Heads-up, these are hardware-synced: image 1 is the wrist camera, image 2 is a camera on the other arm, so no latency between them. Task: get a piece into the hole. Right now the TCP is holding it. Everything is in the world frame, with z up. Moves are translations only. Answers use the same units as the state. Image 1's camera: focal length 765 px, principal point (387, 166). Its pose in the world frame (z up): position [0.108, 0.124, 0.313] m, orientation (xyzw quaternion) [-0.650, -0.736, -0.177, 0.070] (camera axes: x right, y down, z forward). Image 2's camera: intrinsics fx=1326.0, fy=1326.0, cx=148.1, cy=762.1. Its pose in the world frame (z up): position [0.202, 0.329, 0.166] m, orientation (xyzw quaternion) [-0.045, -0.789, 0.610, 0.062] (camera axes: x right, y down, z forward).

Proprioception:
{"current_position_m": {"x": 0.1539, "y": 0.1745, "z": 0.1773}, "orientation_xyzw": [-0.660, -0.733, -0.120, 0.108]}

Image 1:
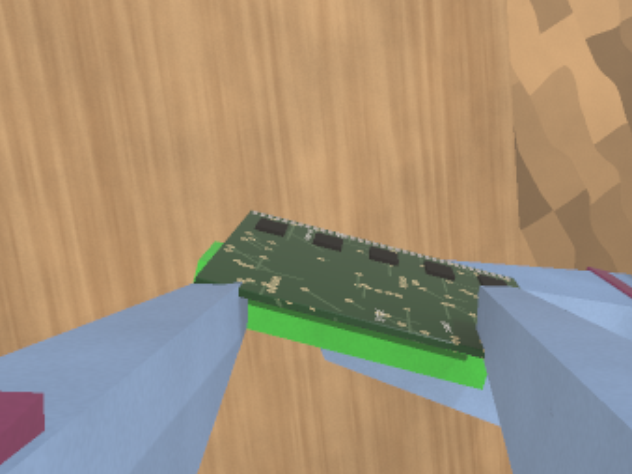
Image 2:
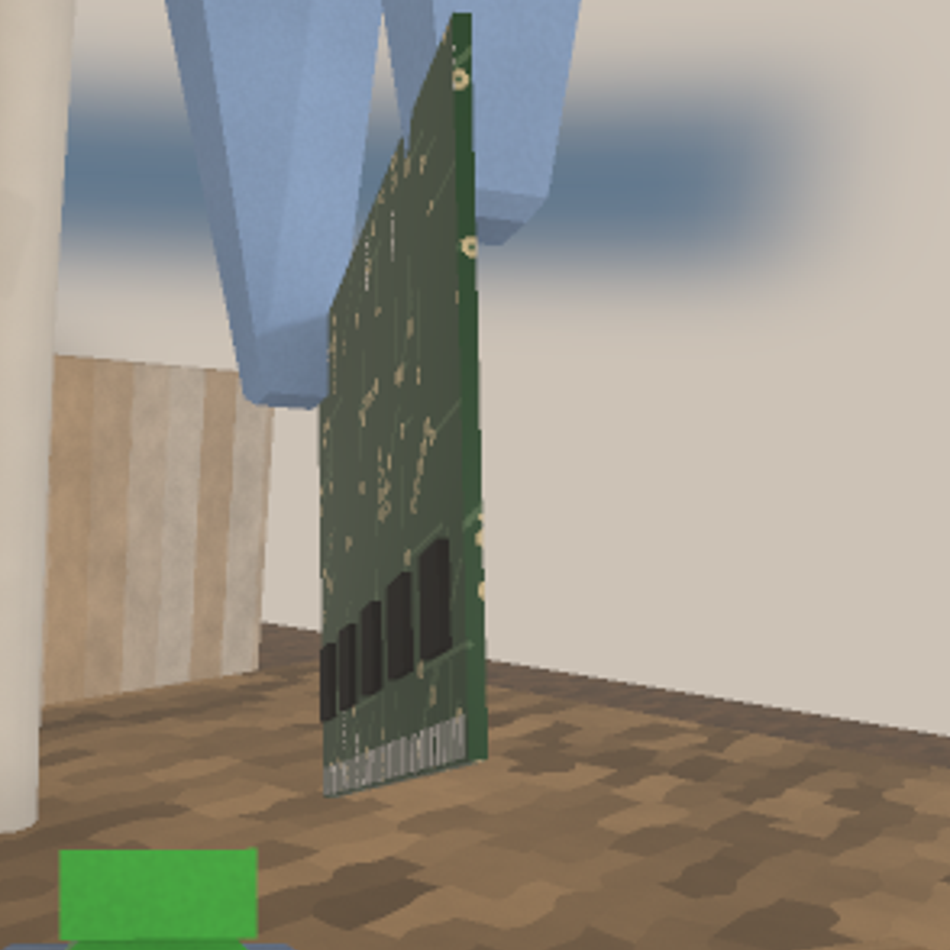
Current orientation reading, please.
[-0.660, -0.733, -0.120, 0.108]

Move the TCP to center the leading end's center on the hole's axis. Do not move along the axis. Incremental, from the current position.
{"x": 0.0252, "y": -0.0071, "z": -0.0024}
